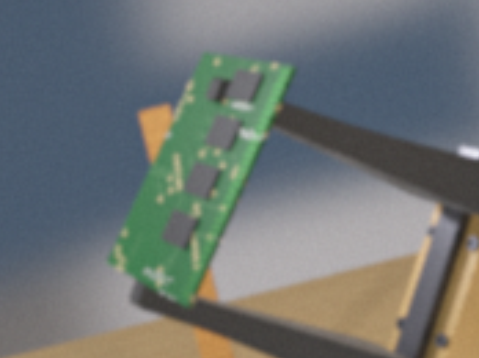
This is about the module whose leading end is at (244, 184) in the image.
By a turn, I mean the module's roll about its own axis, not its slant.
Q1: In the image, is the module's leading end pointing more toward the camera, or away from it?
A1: Toward
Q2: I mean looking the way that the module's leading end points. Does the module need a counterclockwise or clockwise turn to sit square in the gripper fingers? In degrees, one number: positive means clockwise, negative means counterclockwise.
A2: 4.6
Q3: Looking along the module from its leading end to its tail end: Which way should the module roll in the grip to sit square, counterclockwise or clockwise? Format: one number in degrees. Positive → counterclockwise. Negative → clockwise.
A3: 4.6
